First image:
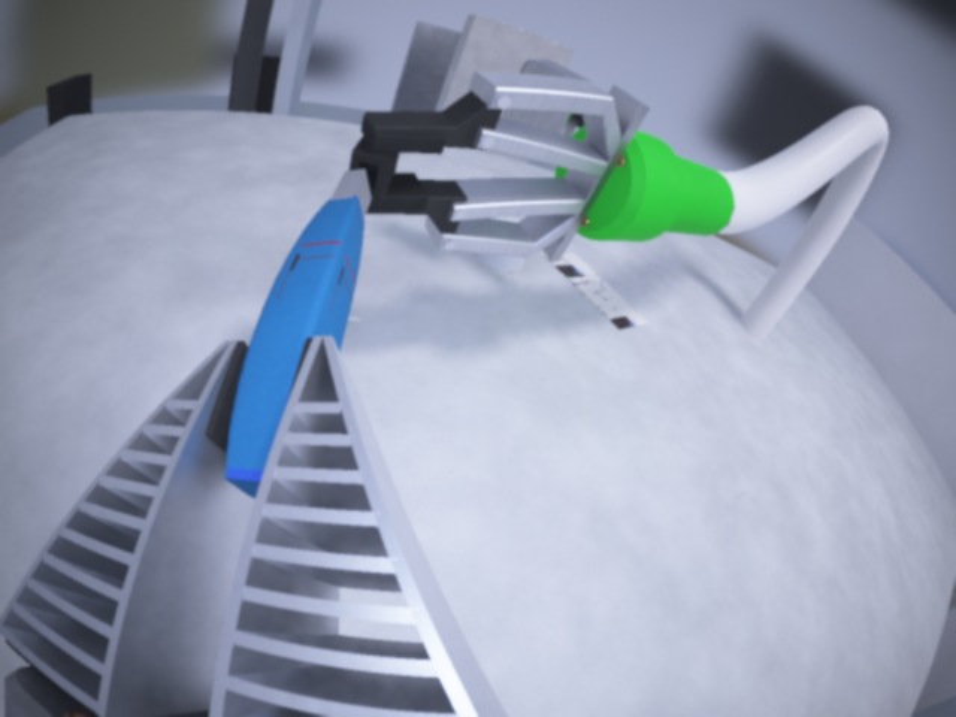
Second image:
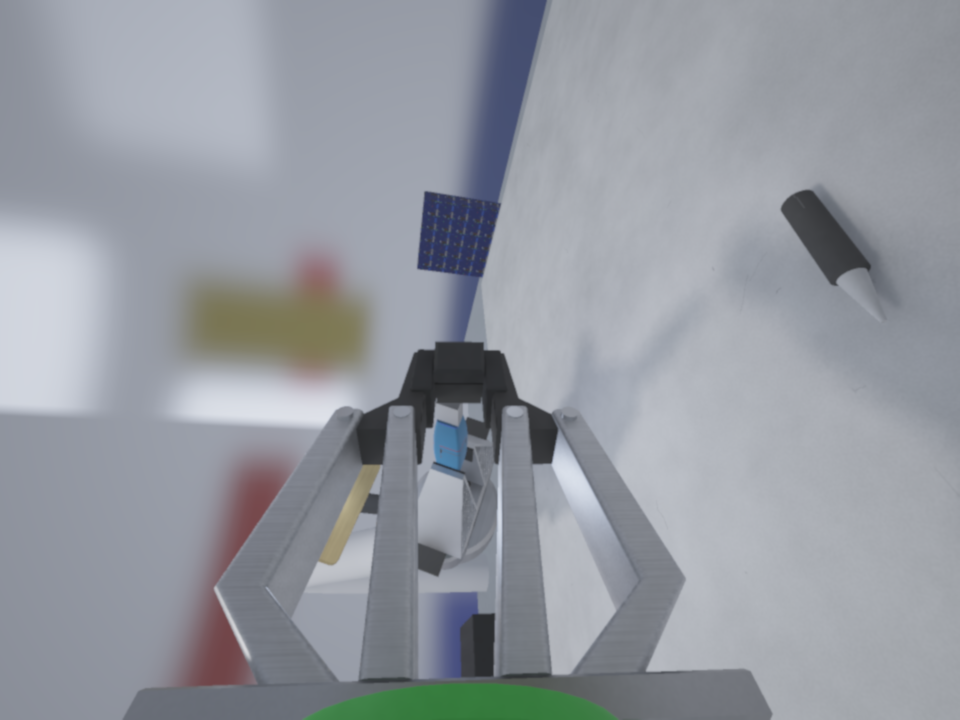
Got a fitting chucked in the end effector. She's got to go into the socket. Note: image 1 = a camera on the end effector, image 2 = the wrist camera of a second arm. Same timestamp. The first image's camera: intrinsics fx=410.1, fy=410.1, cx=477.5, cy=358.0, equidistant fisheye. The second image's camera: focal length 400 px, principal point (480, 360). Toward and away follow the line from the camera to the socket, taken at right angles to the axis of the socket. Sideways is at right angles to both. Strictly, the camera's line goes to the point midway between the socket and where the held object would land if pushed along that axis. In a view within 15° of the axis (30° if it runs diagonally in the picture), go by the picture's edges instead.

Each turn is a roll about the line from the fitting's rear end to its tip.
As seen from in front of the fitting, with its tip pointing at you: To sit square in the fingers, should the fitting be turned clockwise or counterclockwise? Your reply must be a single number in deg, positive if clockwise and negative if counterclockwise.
0
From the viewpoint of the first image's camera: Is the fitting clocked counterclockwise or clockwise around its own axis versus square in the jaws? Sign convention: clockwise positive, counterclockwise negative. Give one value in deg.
0
